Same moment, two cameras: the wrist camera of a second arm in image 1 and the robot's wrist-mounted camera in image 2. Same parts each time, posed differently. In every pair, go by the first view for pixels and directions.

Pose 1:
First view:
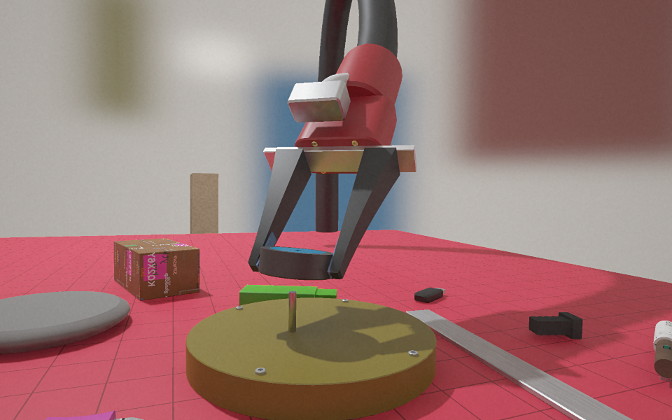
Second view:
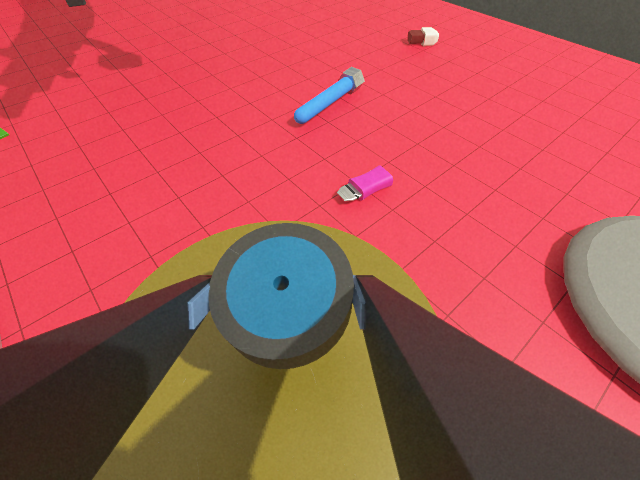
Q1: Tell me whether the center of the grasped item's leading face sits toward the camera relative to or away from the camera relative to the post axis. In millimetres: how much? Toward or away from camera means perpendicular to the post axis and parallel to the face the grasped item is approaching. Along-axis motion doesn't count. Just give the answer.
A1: Away, 0.1 mm
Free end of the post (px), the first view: (292, 291)

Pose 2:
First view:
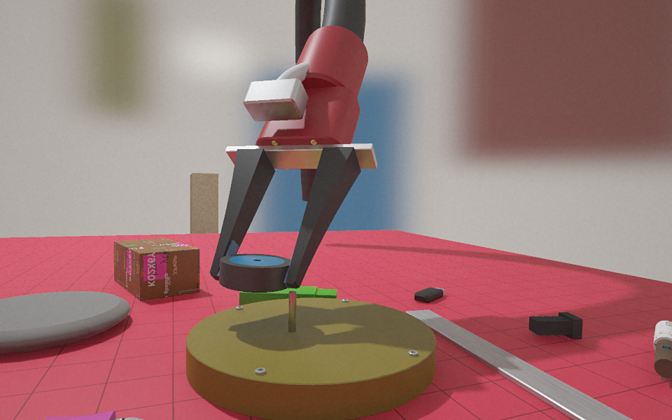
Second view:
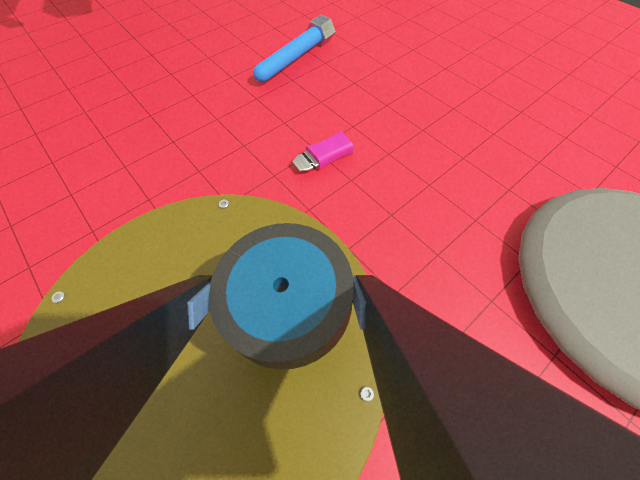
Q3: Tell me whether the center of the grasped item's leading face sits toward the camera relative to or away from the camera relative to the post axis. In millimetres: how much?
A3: Away, 14.3 mm
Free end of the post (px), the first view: (292, 291)

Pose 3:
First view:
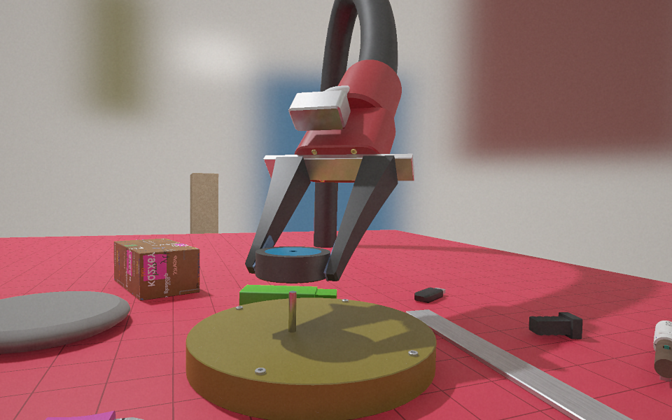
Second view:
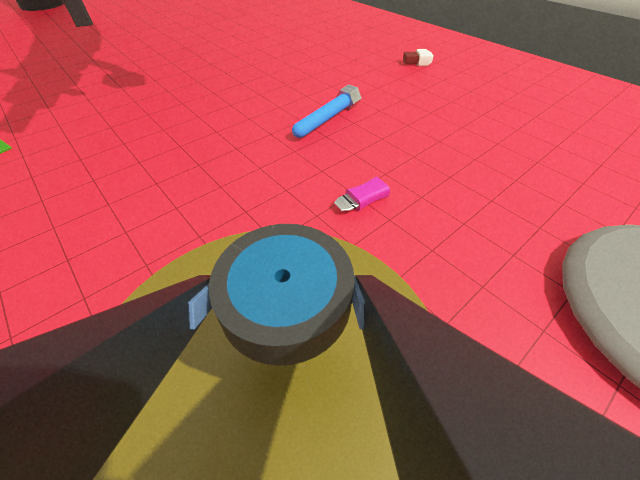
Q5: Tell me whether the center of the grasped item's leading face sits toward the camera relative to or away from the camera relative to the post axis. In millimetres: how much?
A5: 0.0 mm
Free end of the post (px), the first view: (292, 291)

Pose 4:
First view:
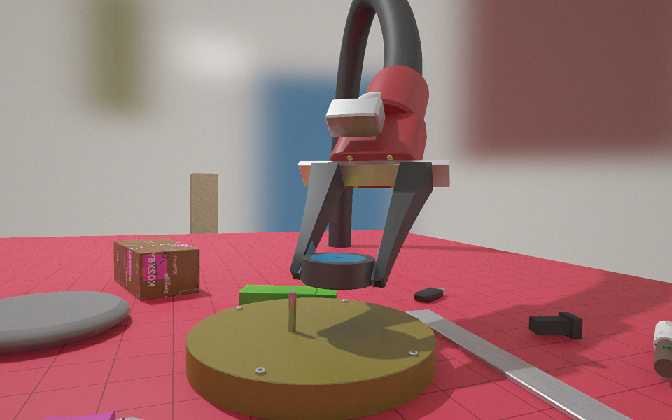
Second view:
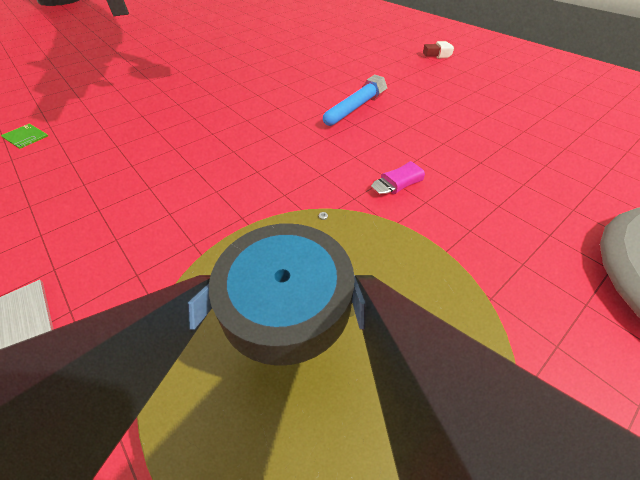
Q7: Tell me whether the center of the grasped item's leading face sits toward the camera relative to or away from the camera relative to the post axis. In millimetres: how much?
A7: Away, 2.0 mm
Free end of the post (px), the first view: (292, 291)

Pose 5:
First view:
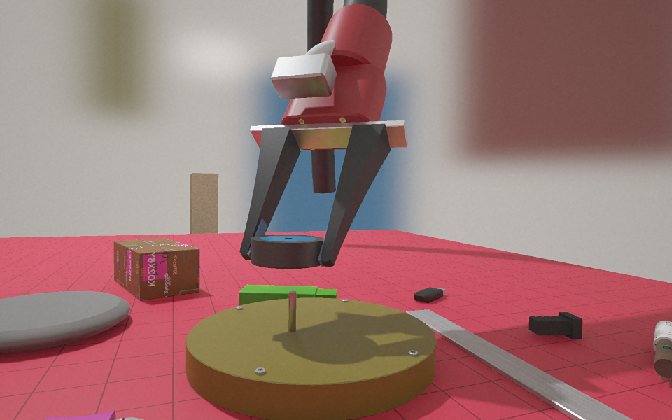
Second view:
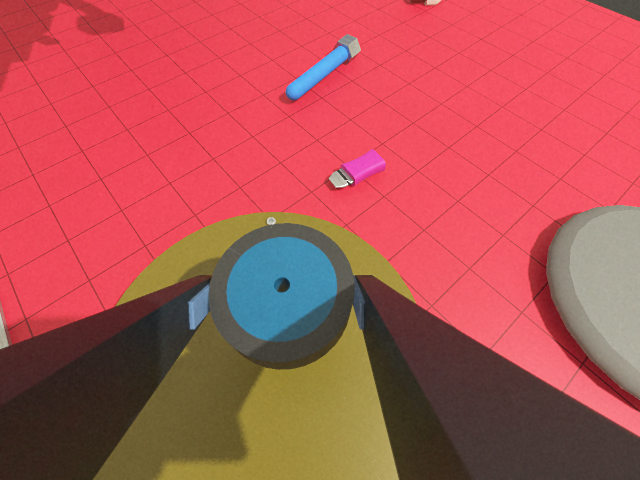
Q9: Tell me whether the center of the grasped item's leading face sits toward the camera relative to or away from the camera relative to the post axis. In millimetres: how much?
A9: Away, 2.0 mm
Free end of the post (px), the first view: (292, 291)
